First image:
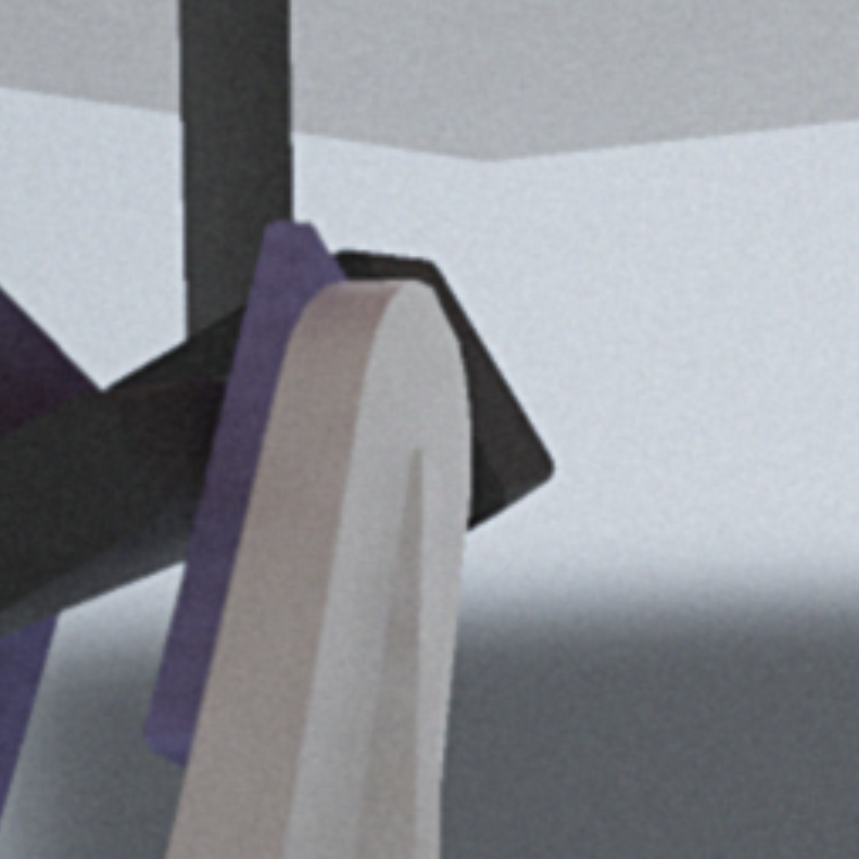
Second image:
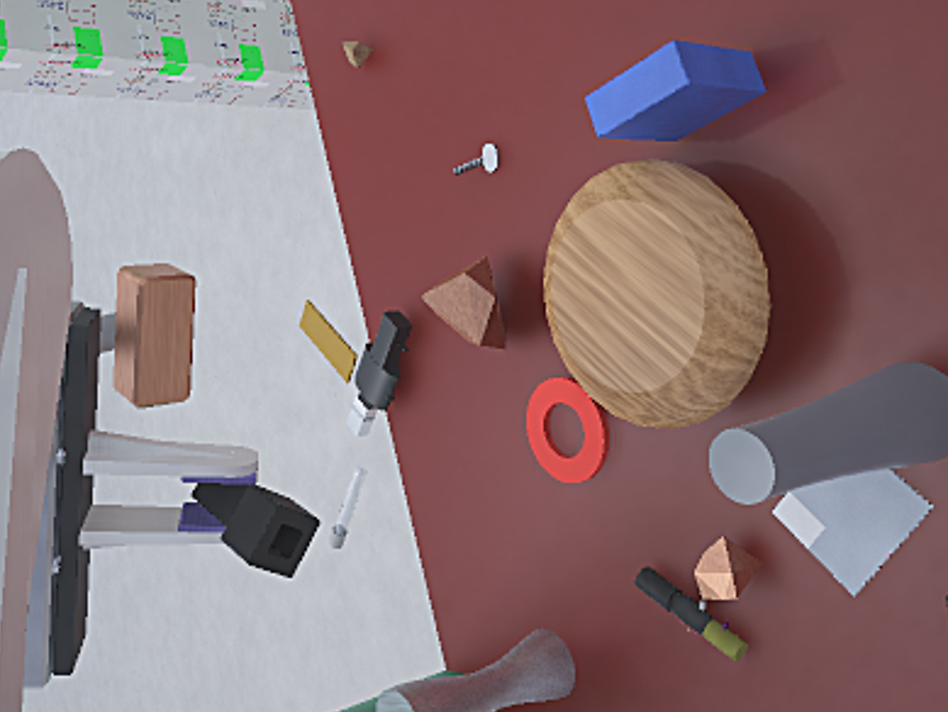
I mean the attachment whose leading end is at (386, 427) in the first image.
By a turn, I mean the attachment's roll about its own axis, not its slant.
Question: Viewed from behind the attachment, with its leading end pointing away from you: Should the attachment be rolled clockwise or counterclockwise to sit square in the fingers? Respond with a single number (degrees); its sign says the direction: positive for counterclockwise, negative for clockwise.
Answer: -29.5
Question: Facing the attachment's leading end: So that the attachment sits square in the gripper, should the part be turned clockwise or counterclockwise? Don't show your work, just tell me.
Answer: counterclockwise
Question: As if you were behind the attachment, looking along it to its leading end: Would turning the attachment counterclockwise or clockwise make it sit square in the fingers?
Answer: clockwise
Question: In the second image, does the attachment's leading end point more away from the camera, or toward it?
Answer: toward
